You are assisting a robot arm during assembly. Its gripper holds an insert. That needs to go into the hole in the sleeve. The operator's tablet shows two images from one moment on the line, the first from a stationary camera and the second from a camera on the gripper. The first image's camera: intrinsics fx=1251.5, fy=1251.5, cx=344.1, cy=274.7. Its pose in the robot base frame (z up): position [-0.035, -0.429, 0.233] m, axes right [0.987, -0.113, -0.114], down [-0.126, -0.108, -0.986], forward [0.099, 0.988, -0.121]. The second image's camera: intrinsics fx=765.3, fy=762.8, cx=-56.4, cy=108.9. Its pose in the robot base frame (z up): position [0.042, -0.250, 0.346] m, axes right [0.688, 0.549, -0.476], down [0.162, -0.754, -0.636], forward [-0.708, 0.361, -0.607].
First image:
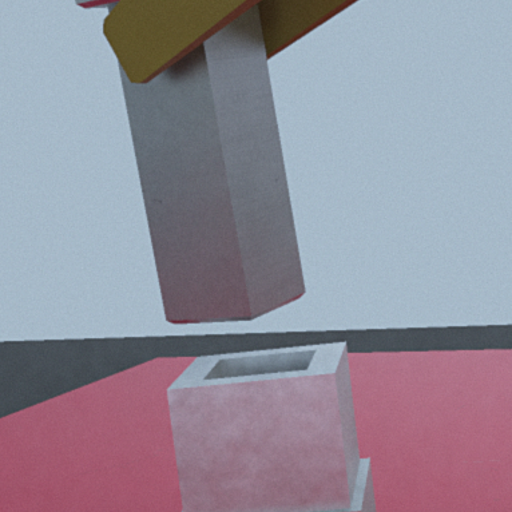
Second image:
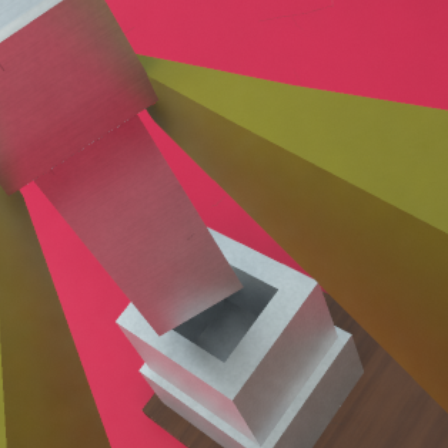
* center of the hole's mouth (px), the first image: [261, 364]
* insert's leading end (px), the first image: [237, 311]
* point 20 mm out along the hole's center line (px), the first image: [248, 262]
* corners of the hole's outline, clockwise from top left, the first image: [219, 359], [316, 349], [307, 369], [202, 380]
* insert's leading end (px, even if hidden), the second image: [179, 279]
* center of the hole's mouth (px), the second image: [211, 302]
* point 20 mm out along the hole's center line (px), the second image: [186, 255]
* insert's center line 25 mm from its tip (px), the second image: [135, 216]
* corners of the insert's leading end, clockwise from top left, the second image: [127, 270], [195, 229], [237, 288], [163, 332]
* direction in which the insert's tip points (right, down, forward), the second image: [0.52, 0.62, 0.58]
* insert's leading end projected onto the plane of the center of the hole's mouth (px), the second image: [194, 304]
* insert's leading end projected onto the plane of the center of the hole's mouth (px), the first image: [245, 368]
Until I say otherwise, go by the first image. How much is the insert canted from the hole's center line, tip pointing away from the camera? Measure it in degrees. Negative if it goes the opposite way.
2
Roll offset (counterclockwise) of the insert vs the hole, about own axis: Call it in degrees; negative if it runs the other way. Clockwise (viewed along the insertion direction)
-25
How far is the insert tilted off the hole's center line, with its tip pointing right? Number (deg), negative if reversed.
3
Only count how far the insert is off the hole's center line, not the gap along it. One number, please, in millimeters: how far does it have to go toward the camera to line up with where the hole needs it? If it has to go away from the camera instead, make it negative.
-2 mm
